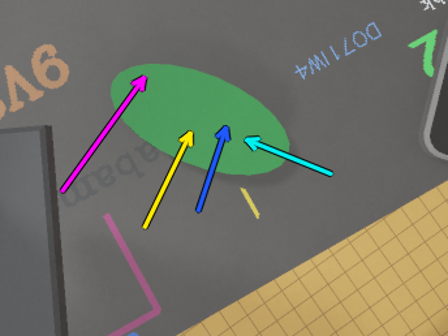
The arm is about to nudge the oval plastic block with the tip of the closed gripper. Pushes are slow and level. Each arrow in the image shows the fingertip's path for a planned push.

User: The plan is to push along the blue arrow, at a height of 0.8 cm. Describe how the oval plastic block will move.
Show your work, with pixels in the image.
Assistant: The push goes from [198, 210] to [225, 128].
In the image, it goes mostly up.
The center of mass is at [196, 119].
The push's line passes right of the center of mass.
Pushing up, right of the center of mass, turns it counterclockwise.
Answer: It slides, and turns counterclockwise by about 30° (seen from above).
